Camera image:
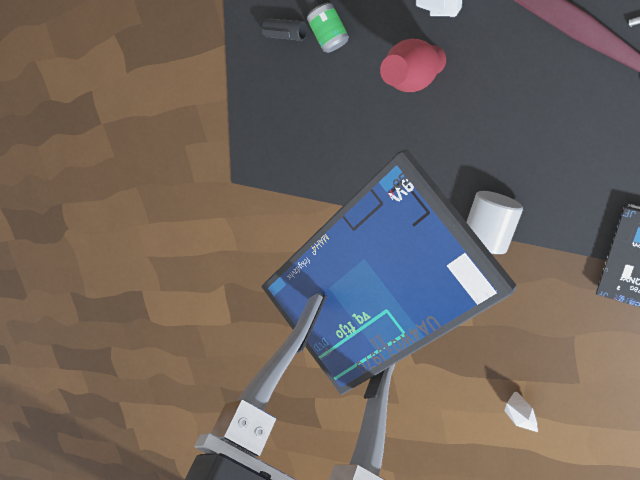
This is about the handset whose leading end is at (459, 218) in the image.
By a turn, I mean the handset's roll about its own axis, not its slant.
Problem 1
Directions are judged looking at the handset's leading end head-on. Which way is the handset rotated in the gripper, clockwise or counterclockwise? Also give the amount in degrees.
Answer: clockwise, 28 deg
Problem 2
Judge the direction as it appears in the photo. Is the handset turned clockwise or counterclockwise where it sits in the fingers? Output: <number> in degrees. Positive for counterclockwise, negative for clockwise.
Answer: -28
